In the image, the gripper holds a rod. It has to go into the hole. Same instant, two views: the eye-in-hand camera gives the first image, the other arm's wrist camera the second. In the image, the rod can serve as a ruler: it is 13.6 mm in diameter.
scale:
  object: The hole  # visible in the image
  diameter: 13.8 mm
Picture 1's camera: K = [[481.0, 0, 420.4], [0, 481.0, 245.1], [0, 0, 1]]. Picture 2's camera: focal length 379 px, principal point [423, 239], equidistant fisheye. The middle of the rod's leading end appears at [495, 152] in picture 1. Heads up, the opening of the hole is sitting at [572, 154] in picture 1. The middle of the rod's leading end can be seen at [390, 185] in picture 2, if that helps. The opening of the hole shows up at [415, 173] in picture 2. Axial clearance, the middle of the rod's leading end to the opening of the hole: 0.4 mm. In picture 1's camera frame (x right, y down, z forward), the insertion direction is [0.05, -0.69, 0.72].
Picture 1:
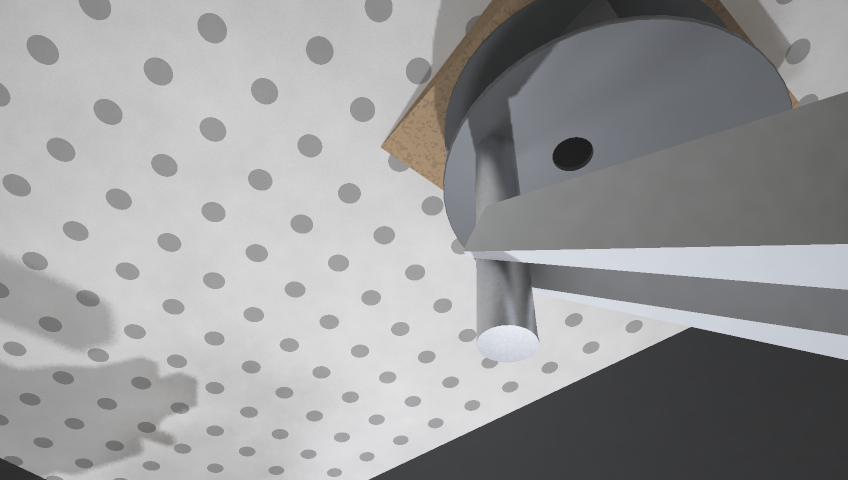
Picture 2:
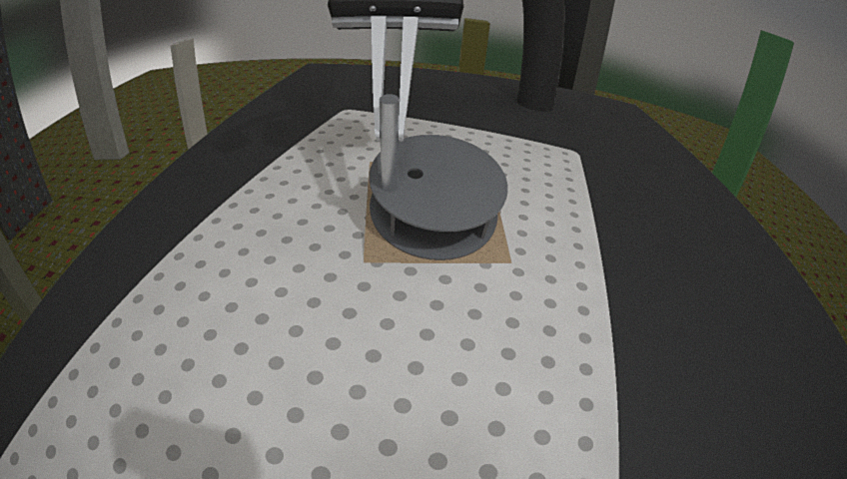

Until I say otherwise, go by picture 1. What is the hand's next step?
Shift the rod 0.0252 m right and 0.0092 m to the far side. Then slide it straight in.

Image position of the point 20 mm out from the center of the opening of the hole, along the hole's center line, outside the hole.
[584, 189]

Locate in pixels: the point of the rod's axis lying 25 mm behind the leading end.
[497, 194]

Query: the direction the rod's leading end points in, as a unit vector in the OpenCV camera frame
[0.08, -0.67, 0.74]

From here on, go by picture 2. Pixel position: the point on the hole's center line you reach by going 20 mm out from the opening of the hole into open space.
[417, 155]

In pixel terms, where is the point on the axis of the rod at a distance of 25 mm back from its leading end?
[389, 162]

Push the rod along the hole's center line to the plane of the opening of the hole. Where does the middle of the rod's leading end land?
[390, 186]

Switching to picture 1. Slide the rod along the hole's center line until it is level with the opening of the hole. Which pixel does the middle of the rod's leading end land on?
[495, 151]

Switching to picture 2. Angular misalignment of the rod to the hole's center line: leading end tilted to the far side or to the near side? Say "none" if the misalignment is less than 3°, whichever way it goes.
none

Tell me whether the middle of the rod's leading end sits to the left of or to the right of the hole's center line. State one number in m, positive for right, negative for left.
-0.0201

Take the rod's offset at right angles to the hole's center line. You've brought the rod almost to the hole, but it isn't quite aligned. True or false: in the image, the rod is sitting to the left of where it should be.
True
